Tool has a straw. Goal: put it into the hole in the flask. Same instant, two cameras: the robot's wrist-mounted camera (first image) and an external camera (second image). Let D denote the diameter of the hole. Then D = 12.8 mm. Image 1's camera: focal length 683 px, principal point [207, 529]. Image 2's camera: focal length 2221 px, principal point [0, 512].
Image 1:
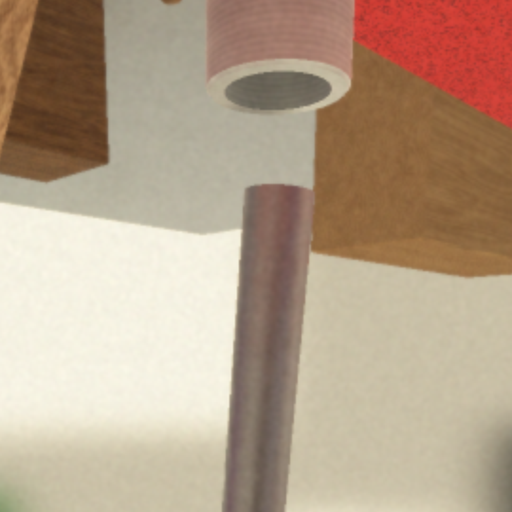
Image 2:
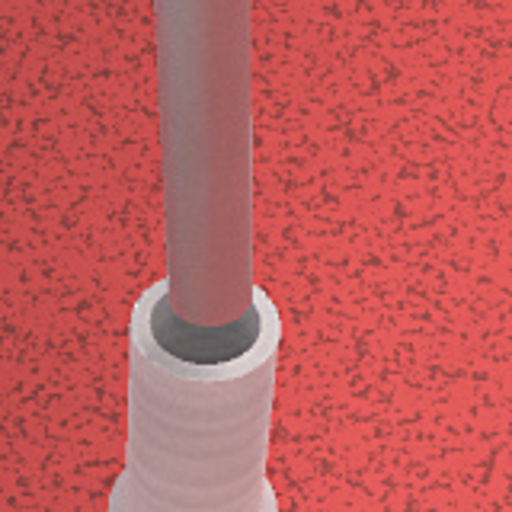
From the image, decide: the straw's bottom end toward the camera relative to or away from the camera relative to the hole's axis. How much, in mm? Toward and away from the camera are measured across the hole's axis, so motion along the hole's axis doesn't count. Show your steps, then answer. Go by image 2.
Image 2: tip at [210, 295], hole at [205, 322]
Image 1: tip at [279, 192], hole at [277, 92]
Let g be the gap along the axis, d the offset away from image 2's camera, and s the offset to the right in image 2
s ≈ 0.4 mm
In image 2 it looks 3.0 mm out along the axis: 0.67 g + 0.74 d = 3.0
In image 1 it looks 11.1 mm out along the axis: 0.95 g - 0.3 d - 0.01 s = 11.1
Solving: g = 10.1 mm, d = -5.1 mm
Answer: Toward, 5.1 mm
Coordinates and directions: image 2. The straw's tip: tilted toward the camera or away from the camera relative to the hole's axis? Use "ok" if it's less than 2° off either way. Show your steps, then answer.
If it were straight, the straw would be seen about 43° from end-on
It's seen about 43° from end-on
Its rear end leans 43 - 43 = 0°
Answer: ok
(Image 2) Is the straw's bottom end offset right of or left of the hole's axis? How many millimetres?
Right, 0.4 mm
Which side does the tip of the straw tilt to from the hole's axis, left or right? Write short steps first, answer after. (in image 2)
Tip at [210, 295]
30 mm back along its center line: [204, 88]
If it were straight, that would be at [224, 89]
The difference has a component of 19.5 px left
At about 10.11 px/mm, that's 19.5 / 10.11 = 1.9 mm
Its rear end leans asin(1.9 / 30) = 4° that way, so its tip points right
Answer: Right
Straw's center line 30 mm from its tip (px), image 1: [260, 423]
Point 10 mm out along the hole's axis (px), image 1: [275, 183]
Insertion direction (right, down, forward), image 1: [0.00, -0.97, -0.26]
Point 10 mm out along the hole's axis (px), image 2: [209, 262]
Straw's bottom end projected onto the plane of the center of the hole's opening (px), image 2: [206, 355]
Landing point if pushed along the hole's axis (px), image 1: [281, 106]
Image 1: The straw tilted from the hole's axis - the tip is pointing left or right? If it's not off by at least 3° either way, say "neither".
Right
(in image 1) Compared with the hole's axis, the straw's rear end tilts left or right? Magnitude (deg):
Left, 4°
